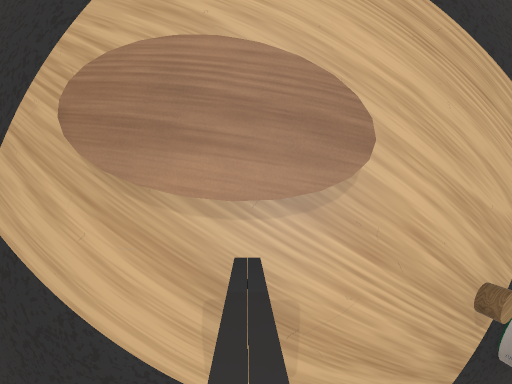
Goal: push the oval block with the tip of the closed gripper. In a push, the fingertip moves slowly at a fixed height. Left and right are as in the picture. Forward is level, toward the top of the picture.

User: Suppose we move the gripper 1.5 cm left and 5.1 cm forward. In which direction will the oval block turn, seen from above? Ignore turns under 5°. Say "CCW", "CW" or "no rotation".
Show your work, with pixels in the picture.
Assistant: The push goes from [247, 267] to [212, 151].
In the picture, it goes mostly up.
The center of mass is at [202, 114].
The push's line passes through the center of mass.
Pushing up, through the center of mass, slides it with almost no turn.
Answer: no rotation

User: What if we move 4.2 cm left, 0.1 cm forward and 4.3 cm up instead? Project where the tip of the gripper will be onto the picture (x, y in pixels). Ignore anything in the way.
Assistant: [110, 292]

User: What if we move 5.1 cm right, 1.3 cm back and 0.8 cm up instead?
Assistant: [362, 293]
